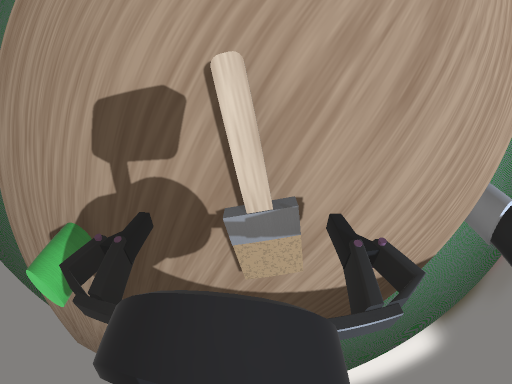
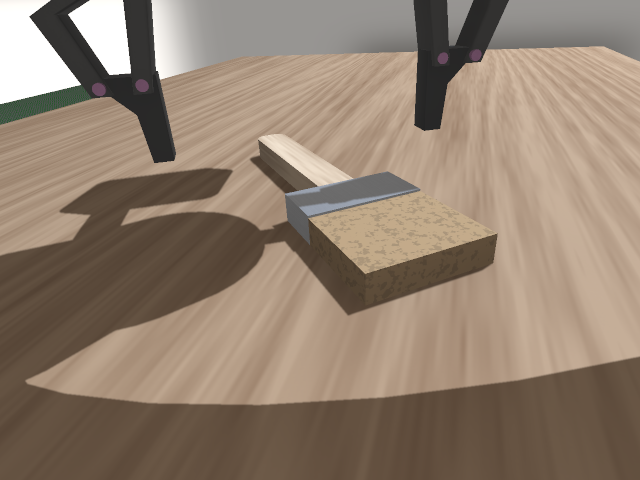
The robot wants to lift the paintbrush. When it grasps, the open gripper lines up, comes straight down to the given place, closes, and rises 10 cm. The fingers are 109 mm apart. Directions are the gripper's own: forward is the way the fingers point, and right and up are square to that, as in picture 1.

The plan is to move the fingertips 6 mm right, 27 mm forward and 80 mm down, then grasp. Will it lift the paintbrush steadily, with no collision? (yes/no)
no
